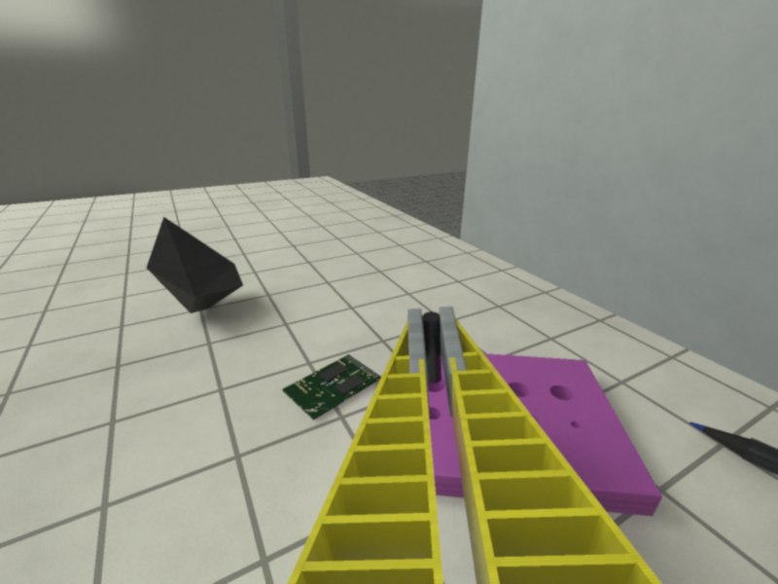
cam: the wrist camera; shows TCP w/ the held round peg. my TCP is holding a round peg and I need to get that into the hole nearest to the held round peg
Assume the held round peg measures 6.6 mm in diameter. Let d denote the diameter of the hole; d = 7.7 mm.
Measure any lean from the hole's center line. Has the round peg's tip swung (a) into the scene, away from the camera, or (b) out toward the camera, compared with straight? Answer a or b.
a
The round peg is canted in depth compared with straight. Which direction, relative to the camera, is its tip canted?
Away from the camera
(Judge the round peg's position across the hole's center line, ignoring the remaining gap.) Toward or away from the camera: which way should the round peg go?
Away from the camera
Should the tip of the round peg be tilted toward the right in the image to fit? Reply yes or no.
no
